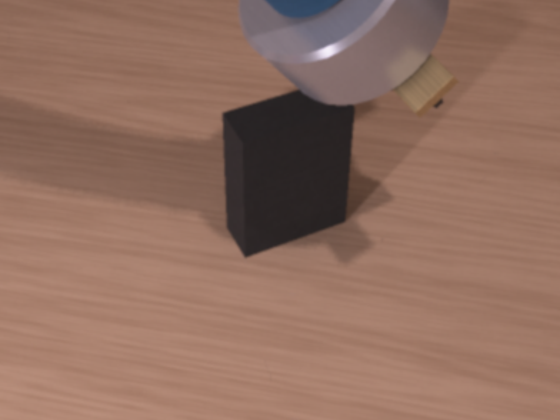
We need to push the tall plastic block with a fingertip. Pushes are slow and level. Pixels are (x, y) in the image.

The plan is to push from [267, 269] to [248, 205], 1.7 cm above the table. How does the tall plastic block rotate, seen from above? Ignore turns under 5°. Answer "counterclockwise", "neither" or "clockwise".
clockwise
